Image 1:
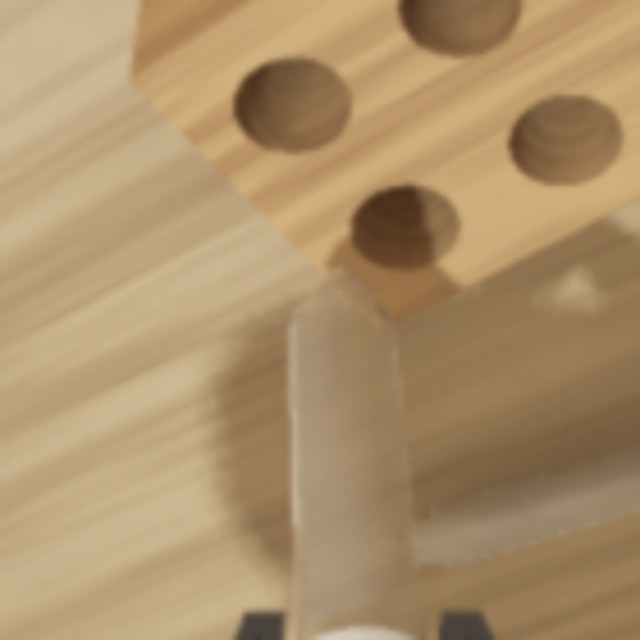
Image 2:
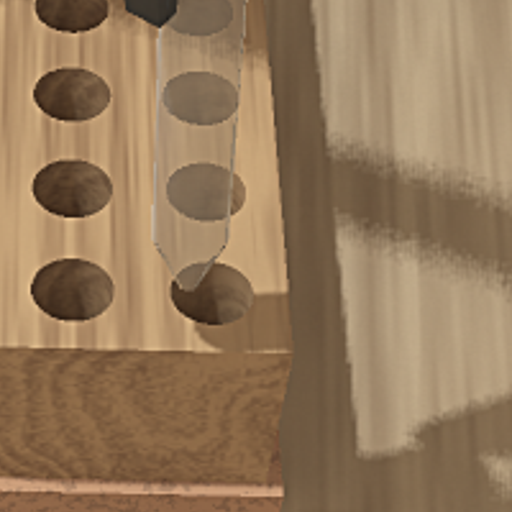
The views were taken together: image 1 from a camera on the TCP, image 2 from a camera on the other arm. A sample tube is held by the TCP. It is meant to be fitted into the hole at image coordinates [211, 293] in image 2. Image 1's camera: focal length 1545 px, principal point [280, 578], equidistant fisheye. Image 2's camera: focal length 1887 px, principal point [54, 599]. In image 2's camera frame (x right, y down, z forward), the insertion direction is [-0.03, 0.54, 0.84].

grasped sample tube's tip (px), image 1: [338, 278]
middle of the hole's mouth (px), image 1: [405, 228]
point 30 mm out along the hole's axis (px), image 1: [420, 403]
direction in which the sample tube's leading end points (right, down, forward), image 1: [-0.01, -0.75, 0.67]
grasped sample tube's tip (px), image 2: [187, 284]
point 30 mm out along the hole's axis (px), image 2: [232, 158]
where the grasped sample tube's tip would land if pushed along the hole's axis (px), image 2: [182, 323]
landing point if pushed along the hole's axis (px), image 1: [336, 227]
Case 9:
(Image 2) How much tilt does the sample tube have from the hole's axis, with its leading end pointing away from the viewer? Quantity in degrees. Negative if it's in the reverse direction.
-2
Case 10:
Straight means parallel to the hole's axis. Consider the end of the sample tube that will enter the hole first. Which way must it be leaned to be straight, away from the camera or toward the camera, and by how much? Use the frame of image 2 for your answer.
Away from the camera, 2°
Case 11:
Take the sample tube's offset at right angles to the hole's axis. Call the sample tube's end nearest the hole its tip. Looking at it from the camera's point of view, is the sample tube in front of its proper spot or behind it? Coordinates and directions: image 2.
front
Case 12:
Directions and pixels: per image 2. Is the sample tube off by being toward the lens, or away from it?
Toward the lens, 7 mm.
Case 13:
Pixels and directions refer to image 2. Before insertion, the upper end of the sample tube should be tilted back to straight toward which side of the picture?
Right
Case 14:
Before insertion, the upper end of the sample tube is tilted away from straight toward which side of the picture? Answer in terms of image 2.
Left
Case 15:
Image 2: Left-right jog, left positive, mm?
-4 mm
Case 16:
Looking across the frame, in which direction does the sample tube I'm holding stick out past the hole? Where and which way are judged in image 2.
To the left.
